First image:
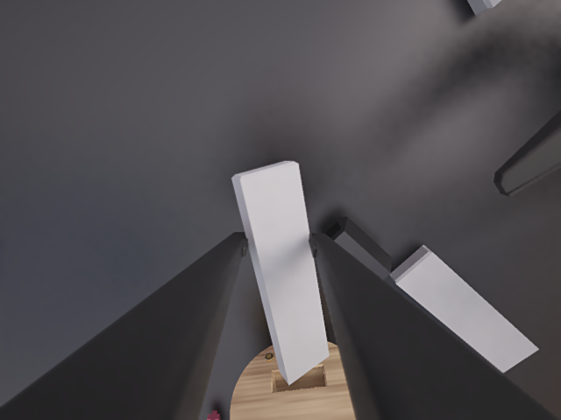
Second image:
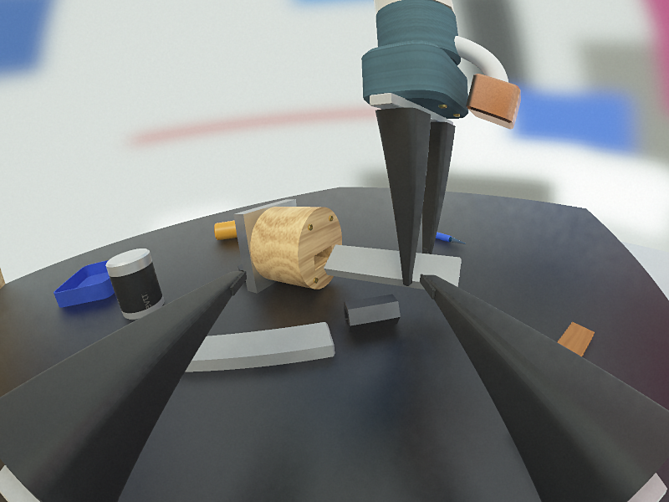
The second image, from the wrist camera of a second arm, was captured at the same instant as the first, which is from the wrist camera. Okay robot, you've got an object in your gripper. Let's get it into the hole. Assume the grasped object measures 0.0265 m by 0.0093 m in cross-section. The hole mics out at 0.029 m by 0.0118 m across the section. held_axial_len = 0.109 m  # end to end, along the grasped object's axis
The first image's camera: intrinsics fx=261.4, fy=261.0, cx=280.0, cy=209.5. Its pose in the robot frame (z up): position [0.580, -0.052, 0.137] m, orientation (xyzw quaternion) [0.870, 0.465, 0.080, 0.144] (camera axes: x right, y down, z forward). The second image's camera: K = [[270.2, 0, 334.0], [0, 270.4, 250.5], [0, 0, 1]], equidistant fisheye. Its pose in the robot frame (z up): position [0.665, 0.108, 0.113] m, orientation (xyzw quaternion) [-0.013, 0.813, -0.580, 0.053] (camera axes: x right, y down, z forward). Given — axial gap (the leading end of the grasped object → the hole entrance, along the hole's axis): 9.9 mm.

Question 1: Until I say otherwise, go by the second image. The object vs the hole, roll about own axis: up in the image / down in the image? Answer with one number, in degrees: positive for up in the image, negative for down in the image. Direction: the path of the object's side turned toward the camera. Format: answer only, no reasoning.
-31
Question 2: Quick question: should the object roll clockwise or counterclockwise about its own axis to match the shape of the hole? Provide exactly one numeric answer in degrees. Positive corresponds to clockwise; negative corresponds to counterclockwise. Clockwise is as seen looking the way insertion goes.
+31
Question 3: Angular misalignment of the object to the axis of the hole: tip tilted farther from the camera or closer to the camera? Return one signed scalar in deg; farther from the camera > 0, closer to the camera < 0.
-1
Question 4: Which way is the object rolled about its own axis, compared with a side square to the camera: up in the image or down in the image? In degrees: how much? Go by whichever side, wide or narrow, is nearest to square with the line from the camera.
36° up
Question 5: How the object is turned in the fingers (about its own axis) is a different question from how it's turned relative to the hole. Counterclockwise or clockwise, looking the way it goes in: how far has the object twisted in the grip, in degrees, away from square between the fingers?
counterclockwise, 31 degrees
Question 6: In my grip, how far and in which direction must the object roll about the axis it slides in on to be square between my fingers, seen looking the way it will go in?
31° clockwise
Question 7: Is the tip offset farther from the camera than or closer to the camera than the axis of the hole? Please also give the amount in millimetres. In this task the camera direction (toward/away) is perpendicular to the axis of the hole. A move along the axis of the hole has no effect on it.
5 mm closer
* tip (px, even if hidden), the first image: (305, 365)
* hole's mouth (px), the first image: (298, 377)
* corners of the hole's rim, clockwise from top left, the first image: (272, 371), (322, 365), (325, 384), (272, 391)
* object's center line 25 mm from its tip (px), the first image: (297, 329)
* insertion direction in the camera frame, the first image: [0.16, 0.93, 0.32]
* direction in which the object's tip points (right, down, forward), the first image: [0.18, 0.93, 0.32]
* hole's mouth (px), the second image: (323, 257)
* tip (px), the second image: (330, 259)
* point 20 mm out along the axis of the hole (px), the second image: (343, 260)
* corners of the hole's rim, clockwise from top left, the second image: (314, 256), (331, 246), (332, 258), (315, 269)
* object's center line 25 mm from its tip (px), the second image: (356, 262)
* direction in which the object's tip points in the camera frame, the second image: [-0.88, -0.10, 0.46]
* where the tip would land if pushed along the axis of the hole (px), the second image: (320, 258)
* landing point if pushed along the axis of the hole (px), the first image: (307, 378)
